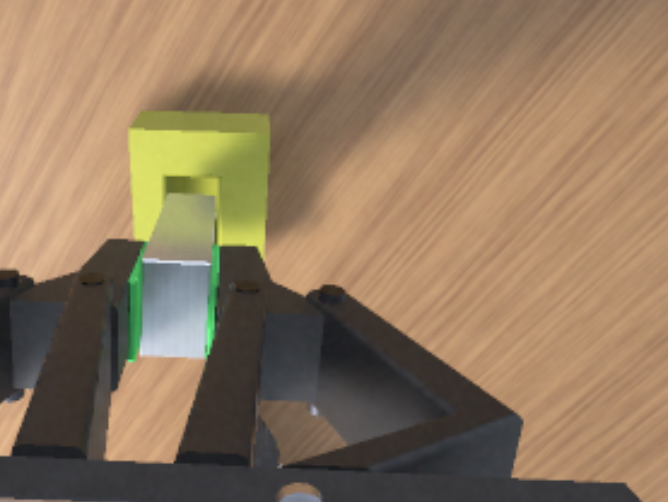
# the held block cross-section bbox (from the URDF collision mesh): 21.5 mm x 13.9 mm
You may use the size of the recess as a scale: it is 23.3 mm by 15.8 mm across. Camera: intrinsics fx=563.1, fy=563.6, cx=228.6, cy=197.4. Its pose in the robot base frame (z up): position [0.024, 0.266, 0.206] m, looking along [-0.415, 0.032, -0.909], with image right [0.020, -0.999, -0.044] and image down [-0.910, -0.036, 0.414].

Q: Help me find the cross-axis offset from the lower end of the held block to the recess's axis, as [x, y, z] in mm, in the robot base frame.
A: [0.6, 0.5, 0.0]
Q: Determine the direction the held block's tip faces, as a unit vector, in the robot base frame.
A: [-0.16, 0.04, -0.99]
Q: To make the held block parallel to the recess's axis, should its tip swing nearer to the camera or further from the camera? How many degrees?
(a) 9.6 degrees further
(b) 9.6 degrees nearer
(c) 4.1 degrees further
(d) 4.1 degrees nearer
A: b
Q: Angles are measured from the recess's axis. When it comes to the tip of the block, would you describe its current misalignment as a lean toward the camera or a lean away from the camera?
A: Away
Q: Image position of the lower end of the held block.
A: (190, 229)
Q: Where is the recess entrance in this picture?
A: (192, 213)
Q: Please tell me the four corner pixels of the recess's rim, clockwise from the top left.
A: (165, 177), (218, 179), (217, 247), (167, 245)
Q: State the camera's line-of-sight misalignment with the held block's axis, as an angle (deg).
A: 18.8 degrees
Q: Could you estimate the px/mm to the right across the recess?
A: 3.3
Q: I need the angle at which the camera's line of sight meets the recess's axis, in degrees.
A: 26.8 degrees
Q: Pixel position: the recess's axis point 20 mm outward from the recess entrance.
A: (184, 245)
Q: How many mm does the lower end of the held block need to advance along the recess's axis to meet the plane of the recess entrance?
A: 9.3 mm
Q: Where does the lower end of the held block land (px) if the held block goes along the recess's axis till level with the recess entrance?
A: (194, 215)
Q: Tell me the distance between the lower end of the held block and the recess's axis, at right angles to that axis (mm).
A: 0.8 mm
